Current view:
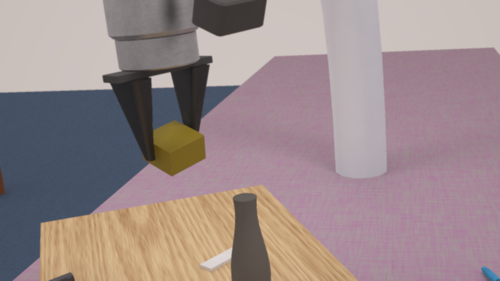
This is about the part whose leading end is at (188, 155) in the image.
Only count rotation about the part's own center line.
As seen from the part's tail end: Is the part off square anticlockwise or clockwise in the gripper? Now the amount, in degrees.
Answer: Clockwise, 9.0°
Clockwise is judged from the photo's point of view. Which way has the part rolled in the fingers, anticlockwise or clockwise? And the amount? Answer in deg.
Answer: Anticlockwise, 9.0°
